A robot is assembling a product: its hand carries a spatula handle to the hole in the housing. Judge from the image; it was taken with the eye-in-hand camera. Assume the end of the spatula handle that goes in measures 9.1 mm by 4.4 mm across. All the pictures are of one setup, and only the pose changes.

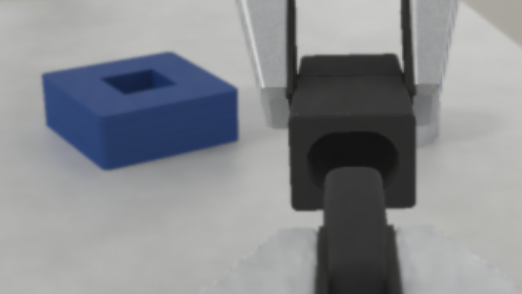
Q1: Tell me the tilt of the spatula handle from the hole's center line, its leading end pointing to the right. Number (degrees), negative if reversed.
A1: 0
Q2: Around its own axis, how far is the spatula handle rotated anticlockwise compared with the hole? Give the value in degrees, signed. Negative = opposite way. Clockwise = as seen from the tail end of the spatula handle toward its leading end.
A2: 0
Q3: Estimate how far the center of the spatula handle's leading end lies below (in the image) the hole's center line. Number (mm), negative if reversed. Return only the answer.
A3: 0.0
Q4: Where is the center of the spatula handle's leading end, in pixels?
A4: (353, 174)

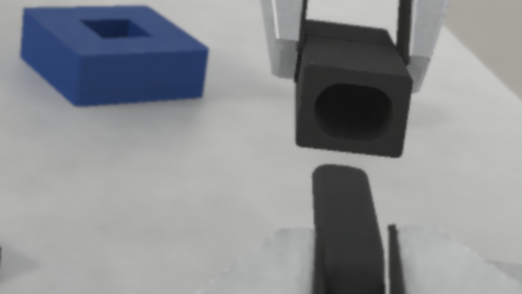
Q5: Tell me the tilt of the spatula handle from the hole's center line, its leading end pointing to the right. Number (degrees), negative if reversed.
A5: 0
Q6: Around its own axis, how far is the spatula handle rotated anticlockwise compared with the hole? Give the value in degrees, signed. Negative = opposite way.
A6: 0
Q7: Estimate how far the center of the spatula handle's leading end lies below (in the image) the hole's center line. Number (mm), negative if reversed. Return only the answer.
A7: 1.0
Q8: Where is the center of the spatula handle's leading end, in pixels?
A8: (339, 172)

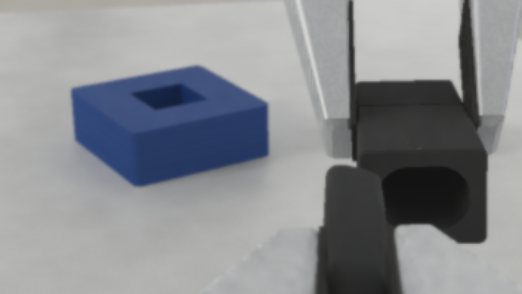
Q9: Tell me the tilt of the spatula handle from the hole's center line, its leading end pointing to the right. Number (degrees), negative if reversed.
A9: 0
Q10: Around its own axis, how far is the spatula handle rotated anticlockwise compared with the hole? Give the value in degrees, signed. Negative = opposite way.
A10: -16
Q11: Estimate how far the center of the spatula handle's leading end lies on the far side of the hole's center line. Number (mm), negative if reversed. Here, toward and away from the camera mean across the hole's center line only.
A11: -6.6
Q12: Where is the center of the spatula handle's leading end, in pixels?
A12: (353, 174)

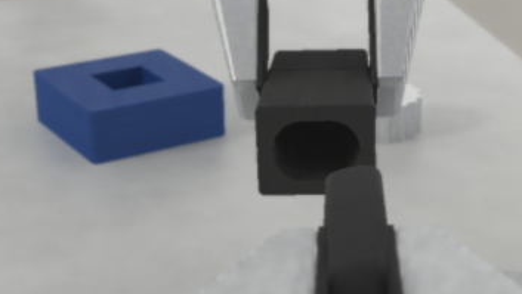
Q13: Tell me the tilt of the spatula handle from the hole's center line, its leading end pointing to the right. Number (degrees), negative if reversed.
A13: 0
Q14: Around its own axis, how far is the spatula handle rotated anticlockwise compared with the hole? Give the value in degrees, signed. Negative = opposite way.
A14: 10
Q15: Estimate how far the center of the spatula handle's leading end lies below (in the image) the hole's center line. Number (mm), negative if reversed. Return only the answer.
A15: -1.0
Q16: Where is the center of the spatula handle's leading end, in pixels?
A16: (353, 174)
